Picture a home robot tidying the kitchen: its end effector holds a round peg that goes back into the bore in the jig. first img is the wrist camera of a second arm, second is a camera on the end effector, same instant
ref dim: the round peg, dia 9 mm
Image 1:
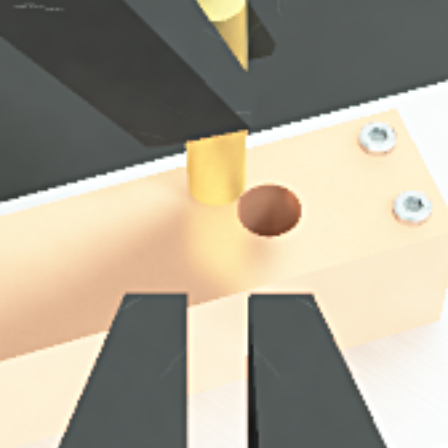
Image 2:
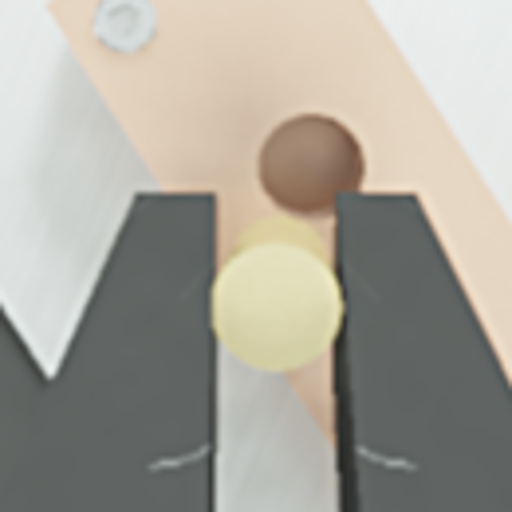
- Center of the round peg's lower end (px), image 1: (216, 182)
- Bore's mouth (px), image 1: (269, 210)
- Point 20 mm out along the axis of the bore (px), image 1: (271, 128)
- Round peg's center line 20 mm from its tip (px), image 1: (214, 97)
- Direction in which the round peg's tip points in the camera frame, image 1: [0.03, 0.56, 0.83]
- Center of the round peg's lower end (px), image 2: (279, 265)
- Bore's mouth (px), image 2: (311, 167)
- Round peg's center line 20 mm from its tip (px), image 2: (277, 283)
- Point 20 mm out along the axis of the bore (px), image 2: (320, 171)
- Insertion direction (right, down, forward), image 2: [0.00, -0.02, 1.00]
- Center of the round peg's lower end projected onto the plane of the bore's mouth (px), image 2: (279, 265)
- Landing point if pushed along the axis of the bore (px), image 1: (217, 183)

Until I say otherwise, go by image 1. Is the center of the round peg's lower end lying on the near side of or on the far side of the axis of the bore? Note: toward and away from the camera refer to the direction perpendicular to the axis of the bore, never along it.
Far side

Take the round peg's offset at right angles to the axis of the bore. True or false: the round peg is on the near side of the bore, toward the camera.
False

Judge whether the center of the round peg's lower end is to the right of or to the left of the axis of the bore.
Left

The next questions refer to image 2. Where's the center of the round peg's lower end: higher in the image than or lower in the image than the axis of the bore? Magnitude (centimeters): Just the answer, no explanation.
0.90 cm lower

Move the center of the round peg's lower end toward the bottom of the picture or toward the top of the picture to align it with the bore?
Up
